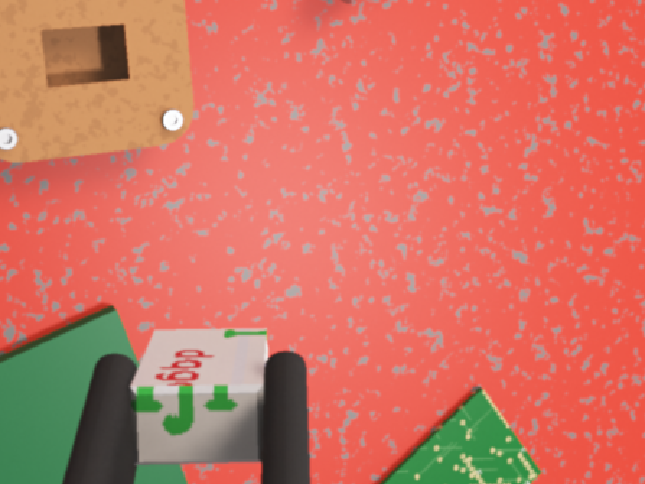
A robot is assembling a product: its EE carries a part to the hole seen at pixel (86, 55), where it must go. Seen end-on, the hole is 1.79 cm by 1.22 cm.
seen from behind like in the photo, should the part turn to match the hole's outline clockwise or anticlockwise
anticlockwise
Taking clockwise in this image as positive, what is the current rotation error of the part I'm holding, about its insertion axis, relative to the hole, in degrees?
+3.6°
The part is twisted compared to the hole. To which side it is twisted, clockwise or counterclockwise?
Clockwise
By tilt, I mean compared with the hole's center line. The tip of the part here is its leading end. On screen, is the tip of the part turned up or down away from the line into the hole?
up
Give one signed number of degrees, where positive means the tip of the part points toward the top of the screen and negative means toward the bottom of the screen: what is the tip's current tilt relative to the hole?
1.7
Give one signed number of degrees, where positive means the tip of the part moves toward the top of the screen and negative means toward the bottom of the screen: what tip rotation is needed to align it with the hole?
-1.7
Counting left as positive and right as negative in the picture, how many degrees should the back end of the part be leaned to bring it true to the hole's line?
-21.6°
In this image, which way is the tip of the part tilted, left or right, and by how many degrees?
Right, 21.6 degrees
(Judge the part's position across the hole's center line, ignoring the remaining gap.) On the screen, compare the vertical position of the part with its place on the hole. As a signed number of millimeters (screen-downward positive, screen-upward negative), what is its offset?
+41.6 mm
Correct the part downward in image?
No
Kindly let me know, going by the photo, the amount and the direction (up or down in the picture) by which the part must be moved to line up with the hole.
Up, 41.6 mm
